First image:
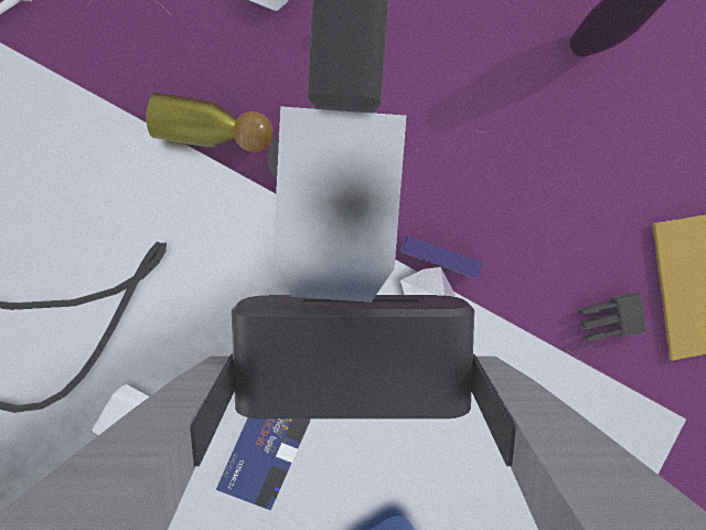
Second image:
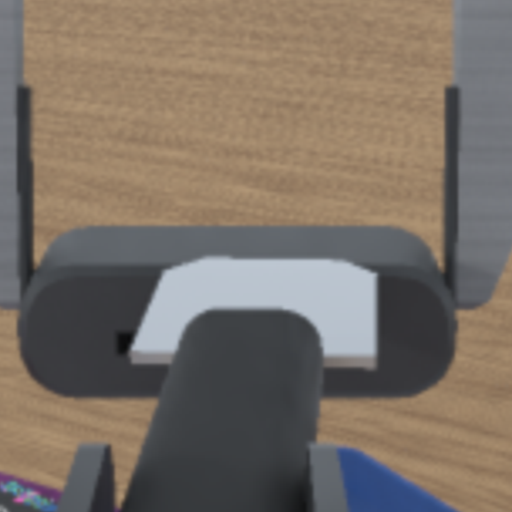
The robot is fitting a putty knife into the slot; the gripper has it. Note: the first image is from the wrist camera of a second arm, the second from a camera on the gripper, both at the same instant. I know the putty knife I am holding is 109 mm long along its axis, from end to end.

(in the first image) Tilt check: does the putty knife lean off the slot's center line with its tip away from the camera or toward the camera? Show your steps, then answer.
Tip at [331, 299]
50 mm back along its center line: [346, 74]
If it were straight, that would be at [330, 71]
The difference has a component of 2.1 px away from the camera
At about 1.18 px/mm, that's 2.1 / 1.18 = 1.8 mm
Its tail end leans asin(1.8 / 50) = 2° that way, so its tip points toward the camera
Answer: toward

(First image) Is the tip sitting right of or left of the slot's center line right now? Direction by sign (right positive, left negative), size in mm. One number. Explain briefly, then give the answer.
Tip at [331, 299], slot at [360, 300]
Gap along the axis ≈ 3.1 mm
Pushed straight in, it lands at [331, 312]
Its miss has a component of 29.0 px left
Scale that way ≈ 4.09 px/mm
Offset = 29.0 / 4.09 = 7.1 mm
Answer: -7.1

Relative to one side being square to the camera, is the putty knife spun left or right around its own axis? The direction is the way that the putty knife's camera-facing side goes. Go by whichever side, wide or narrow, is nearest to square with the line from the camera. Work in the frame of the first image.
left

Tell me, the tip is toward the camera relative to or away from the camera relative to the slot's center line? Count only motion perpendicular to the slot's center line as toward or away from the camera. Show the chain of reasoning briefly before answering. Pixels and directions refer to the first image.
The first image: tip at [331, 299], slot at [360, 300]
The second image: tip at [273, 261], slot at [222, 343]
Let g be the gap along the axis, d the offset away from the first image's camera, and s the offset to the right in the first image
s ≈ -7.1 mm
In the first image it looks 0.3 mm out along the axis: 0.98 g + 0.22 d + 0.01 s = 0.3
In the second image it looks -11.3 mm out along the axis: 0.27 g + 0.96 d + 0.07 s = -11.3
Solving: g = 3.1 mm, d = -12.1 mm
Answer: toward
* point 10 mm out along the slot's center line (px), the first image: [360, 262]
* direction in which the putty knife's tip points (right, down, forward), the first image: [-0.07, 0.99, 0.11]
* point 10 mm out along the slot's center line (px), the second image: [221, 363]
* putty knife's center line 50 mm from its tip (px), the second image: [247, 382]
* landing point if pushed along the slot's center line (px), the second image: [273, 256]

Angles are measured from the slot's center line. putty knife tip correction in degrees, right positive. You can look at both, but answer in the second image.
-4

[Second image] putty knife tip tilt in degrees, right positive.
4
